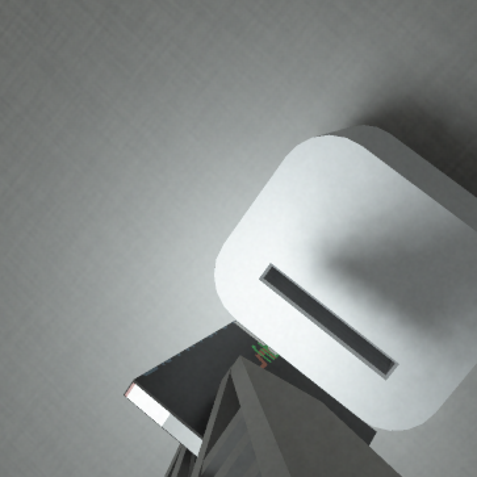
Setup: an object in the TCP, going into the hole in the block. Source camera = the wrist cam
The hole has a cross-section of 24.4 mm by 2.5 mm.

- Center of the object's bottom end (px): (300, 380)
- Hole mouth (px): (327, 320)
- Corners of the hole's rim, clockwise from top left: (271, 266), (395, 364), (385, 376), (262, 278)
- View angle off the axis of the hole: 19°
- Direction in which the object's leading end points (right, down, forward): [0.28, -0.02, 0.96]
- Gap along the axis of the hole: 19.9 mm
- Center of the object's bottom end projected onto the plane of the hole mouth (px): (330, 338)
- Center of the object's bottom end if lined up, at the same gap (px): (297, 360)
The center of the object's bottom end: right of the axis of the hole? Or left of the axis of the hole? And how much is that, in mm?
Right, 0.5 mm
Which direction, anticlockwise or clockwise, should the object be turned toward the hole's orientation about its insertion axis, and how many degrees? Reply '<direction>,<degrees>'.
clockwise,2
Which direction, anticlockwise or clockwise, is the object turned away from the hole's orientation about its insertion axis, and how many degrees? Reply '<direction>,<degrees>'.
anticlockwise,2
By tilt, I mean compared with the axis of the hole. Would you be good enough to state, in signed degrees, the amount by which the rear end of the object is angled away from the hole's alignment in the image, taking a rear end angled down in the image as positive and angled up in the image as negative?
-4°
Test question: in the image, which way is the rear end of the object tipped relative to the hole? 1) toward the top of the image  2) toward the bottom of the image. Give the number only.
1
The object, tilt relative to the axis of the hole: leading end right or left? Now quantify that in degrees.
Right, 1°
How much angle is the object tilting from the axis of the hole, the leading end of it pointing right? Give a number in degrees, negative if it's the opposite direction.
1
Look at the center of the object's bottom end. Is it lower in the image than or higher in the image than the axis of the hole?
Lower
